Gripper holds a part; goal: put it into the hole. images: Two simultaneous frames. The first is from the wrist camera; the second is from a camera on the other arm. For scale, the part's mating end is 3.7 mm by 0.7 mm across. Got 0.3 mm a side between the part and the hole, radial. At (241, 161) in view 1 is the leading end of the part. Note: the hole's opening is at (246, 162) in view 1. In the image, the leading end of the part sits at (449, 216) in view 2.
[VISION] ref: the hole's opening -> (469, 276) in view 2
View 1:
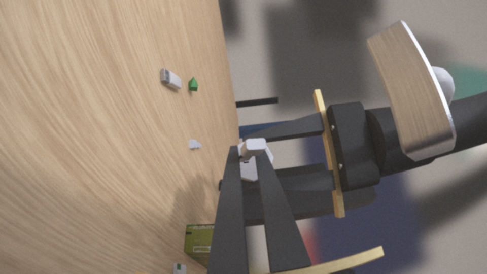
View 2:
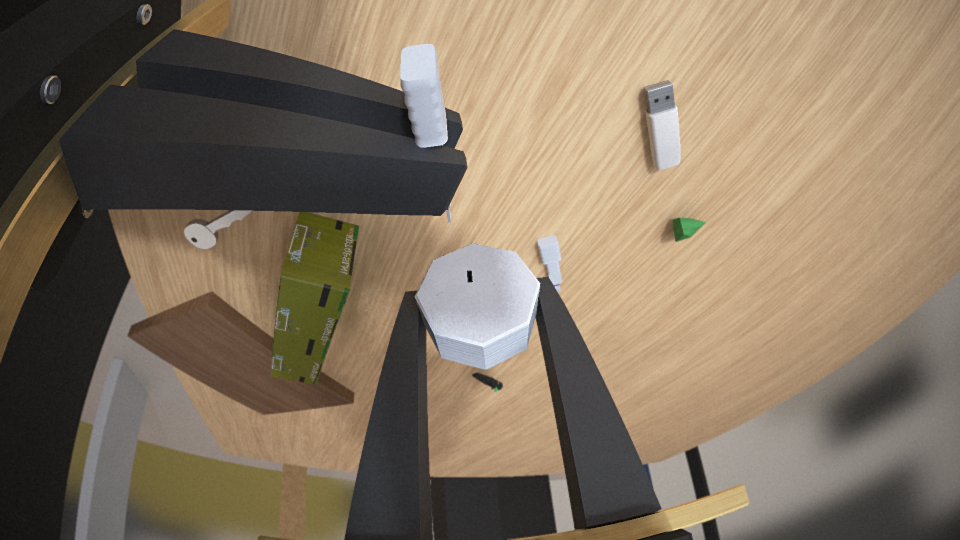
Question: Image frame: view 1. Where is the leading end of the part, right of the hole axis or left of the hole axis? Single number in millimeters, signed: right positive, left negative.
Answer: -2.5
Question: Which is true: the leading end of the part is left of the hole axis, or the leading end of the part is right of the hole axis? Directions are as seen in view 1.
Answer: left
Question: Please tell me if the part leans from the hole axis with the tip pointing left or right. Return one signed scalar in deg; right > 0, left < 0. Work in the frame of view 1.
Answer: -14
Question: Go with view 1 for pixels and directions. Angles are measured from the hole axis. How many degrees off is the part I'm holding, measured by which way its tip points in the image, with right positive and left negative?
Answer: -14°
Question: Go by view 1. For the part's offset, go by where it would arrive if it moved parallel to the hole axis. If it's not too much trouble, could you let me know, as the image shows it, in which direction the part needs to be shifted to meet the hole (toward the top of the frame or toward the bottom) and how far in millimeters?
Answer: Toward the top of the frame, 3.7 mm
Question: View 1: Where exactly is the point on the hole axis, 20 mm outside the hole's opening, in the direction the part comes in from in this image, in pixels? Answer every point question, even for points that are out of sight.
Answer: (244, 157)
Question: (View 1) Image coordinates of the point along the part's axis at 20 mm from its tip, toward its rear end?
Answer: (246, 156)
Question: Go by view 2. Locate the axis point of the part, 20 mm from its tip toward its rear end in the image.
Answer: (439, 168)
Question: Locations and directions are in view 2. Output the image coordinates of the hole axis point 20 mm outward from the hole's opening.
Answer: (463, 229)
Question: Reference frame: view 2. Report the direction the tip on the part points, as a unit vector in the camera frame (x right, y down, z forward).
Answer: [0.04, 0.41, 0.91]
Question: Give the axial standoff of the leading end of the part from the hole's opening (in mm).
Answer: 22.5
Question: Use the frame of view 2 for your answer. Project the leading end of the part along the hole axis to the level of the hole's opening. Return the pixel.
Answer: (457, 270)
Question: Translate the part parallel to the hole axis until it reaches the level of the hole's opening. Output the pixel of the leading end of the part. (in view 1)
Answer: (243, 166)
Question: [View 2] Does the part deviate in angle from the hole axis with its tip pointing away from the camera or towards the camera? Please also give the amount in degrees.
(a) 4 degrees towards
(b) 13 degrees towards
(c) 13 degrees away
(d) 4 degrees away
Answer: c
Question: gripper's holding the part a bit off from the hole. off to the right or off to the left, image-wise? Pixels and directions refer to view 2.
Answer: to the left
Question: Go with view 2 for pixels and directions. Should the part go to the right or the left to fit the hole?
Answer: It should go to the right.
